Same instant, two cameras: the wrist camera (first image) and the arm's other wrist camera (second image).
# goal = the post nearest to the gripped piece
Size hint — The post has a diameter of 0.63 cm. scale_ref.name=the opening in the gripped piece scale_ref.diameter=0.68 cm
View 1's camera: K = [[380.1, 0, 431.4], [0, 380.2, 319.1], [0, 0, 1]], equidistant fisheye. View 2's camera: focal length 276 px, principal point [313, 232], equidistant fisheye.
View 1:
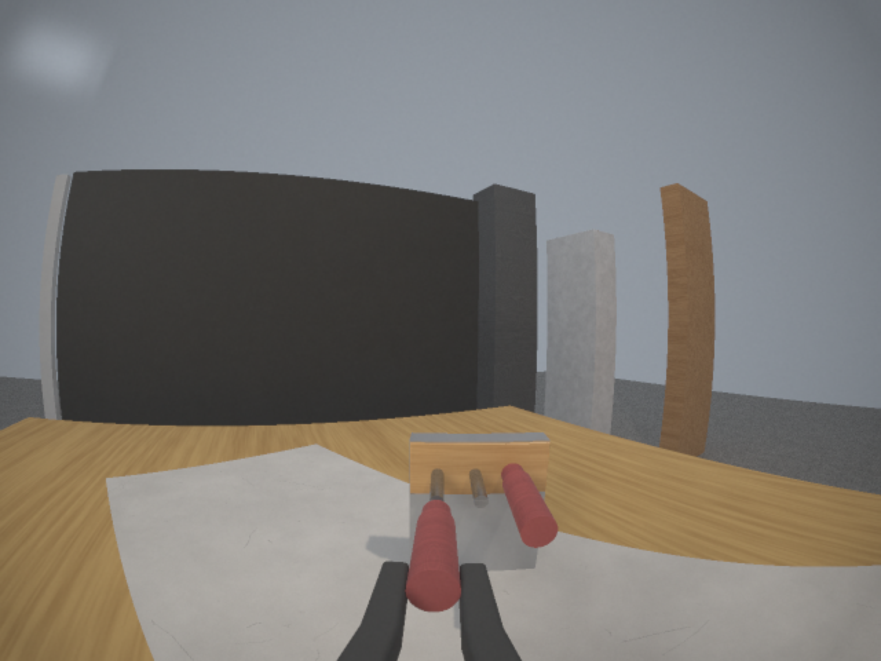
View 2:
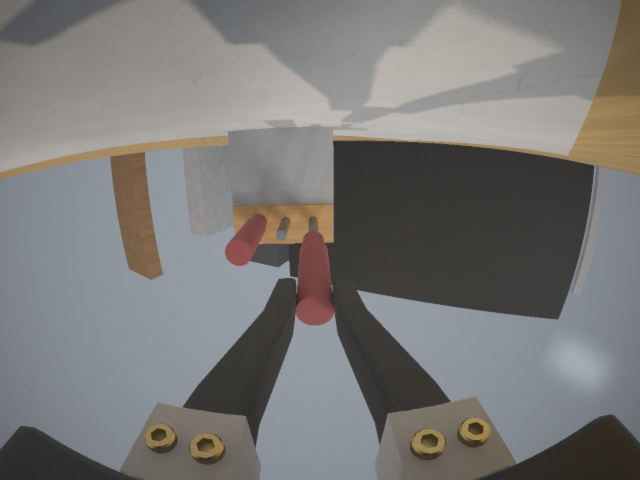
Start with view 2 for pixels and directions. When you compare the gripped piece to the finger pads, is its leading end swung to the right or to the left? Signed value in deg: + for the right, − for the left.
0
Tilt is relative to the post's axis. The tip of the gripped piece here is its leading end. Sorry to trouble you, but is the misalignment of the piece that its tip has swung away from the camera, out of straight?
No
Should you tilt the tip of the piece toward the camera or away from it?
away
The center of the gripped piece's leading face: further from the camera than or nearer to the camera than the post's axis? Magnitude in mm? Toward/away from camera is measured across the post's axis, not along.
0.0 mm
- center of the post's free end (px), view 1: [436, 502]
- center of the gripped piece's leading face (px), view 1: [436, 512]
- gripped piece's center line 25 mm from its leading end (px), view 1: [435, 538]
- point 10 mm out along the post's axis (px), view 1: [436, 512]
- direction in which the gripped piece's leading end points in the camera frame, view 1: [0.02, 0.13, 0.99]
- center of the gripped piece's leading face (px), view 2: [313, 240]
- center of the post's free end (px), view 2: [313, 234]
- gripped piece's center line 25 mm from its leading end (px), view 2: [313, 263]
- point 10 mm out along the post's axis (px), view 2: [313, 240]
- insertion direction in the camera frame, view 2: [-0.01, -0.30, 0.95]
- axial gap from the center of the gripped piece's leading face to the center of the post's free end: 10.0 mm
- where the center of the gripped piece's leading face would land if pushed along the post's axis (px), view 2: [313, 234]
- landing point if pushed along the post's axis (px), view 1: [436, 501]
